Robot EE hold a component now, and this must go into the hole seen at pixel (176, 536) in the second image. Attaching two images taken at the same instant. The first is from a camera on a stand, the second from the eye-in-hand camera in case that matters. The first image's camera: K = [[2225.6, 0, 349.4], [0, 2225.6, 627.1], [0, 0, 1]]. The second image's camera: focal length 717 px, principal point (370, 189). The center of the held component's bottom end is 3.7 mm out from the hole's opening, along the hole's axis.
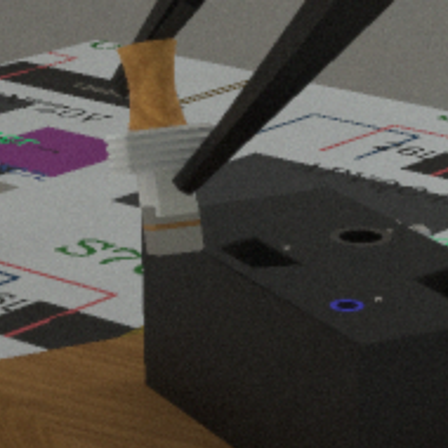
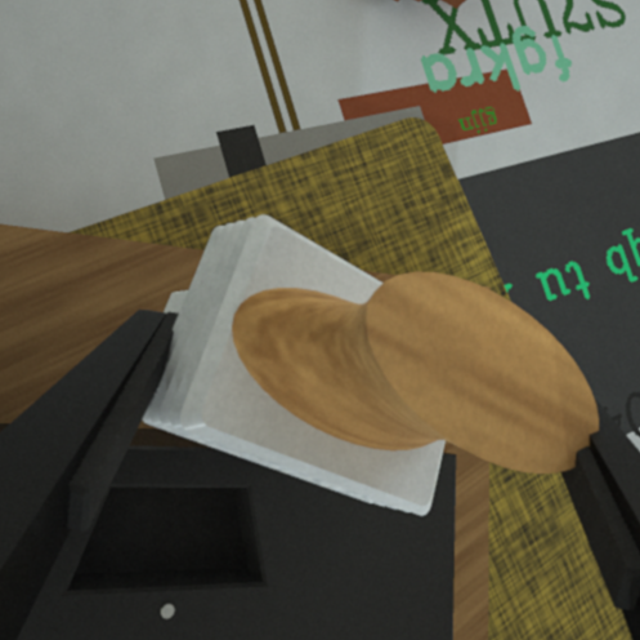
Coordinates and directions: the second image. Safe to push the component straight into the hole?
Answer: No. Swing the component's rear end 17.0° to the left, pivoting on its tip. Turn it 16.0° anticlockwise, as seen from its rear end. Shift the component 5 mm to the left and 27 mm toward the bottom of the picture. Then slide it straight in.
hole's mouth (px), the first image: (256, 253)
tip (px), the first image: (174, 252)
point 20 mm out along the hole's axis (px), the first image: (256, 190)
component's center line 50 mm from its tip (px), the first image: (151, 84)
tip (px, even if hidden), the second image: (217, 367)
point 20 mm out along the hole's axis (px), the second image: (199, 563)
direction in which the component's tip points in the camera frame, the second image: [-0.65, 0.17, 0.74]
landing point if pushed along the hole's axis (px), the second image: (213, 367)
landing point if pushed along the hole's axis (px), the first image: (174, 263)
